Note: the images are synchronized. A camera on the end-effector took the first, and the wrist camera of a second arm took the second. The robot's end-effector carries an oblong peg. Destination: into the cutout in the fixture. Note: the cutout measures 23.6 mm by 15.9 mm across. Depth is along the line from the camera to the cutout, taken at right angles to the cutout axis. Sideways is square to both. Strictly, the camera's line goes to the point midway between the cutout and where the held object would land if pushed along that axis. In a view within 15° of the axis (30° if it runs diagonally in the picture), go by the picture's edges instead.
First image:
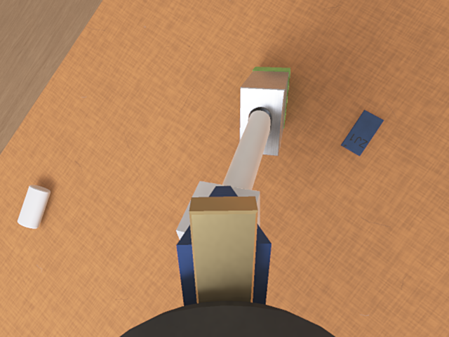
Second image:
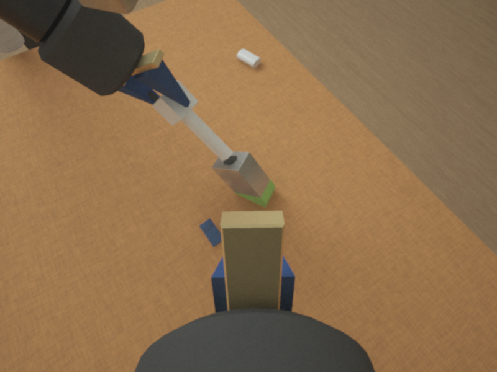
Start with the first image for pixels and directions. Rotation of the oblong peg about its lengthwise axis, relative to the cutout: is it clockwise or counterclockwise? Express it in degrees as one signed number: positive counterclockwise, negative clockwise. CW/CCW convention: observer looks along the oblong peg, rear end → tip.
0
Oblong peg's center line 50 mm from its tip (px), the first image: (241, 175)
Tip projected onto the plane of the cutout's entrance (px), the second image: (231, 160)
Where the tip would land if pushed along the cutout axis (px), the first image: (261, 119)
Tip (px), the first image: (260, 123)
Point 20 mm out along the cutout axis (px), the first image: (255, 134)
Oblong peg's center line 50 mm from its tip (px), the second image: (198, 127)
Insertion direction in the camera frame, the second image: [0.48, 0.58, 0.66]
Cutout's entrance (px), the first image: (259, 123)

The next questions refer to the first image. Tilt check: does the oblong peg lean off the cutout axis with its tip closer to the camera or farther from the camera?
Closer

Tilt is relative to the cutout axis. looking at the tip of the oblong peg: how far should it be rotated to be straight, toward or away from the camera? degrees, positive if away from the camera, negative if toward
+17°
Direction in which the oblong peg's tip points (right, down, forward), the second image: [0.64, 0.64, 0.42]
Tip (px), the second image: (227, 156)

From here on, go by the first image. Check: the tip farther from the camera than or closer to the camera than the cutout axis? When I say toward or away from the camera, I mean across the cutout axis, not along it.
Closer

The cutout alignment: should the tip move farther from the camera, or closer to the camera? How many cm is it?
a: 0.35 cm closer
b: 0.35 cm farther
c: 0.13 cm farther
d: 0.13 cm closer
b
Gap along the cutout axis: 0.91 cm
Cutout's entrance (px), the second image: (229, 159)

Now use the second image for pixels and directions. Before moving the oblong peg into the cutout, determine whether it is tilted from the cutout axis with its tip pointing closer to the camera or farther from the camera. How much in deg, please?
Closer, 16 deg

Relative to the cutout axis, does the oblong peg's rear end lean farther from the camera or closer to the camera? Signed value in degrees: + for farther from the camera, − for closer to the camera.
+16
